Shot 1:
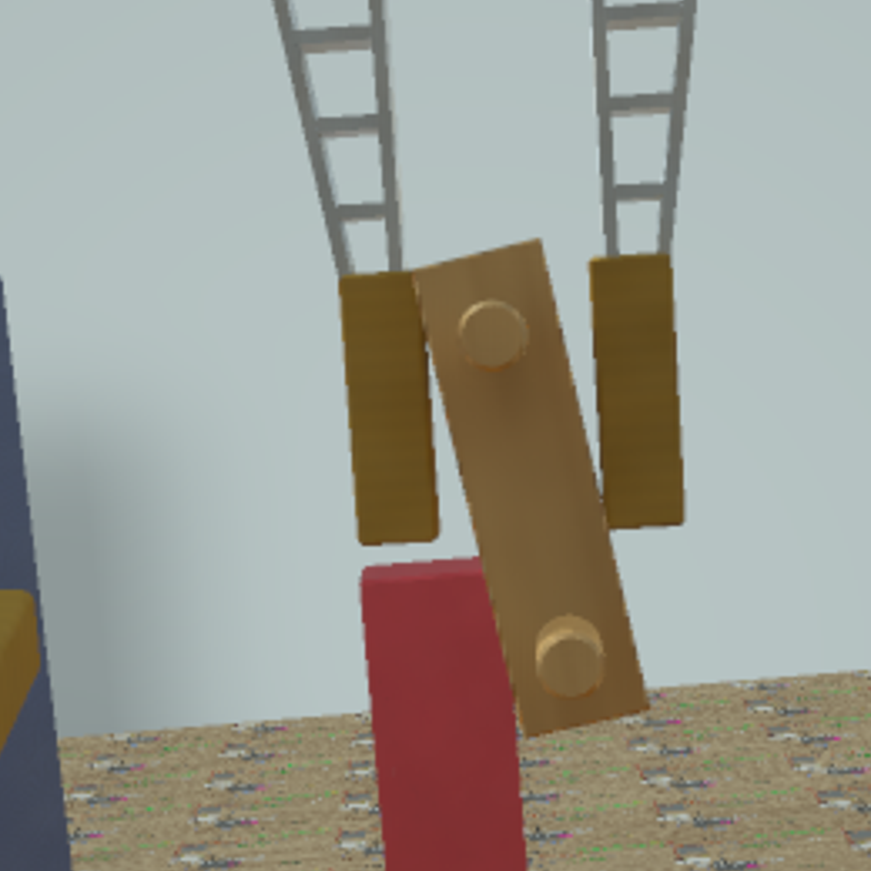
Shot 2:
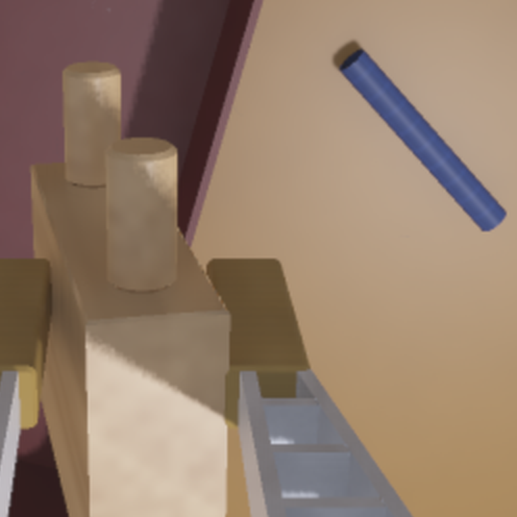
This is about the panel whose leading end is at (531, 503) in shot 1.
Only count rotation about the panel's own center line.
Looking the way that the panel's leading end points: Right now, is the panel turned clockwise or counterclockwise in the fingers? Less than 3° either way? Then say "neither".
Clockwise
